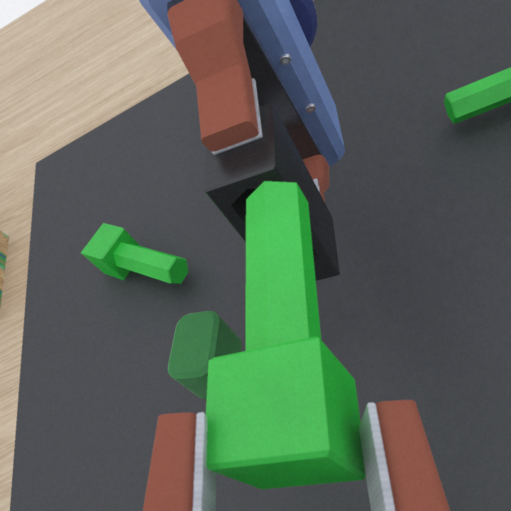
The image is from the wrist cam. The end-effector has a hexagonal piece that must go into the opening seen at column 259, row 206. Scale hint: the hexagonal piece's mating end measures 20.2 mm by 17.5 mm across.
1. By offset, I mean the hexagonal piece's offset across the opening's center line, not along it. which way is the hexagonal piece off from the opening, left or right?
right

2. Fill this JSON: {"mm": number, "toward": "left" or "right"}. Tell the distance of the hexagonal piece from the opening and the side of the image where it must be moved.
{"mm": 6.0, "toward": "left"}

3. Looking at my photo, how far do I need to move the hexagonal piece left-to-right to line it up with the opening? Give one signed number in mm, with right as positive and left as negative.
-6.0 mm

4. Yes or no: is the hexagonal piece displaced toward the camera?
Yes

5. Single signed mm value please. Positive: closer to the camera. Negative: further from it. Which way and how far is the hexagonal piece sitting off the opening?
13.3
